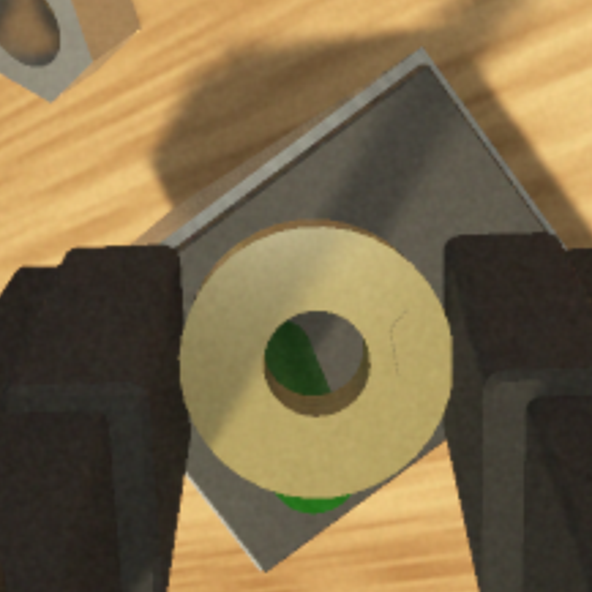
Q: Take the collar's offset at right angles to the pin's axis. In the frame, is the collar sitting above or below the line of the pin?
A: Above
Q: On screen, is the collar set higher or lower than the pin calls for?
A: higher
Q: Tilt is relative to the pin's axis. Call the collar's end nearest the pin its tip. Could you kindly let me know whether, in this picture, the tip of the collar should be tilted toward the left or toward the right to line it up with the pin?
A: The tip should be tilted toward the left.
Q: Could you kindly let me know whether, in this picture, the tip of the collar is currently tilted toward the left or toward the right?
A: The tip is tilted toward the right.
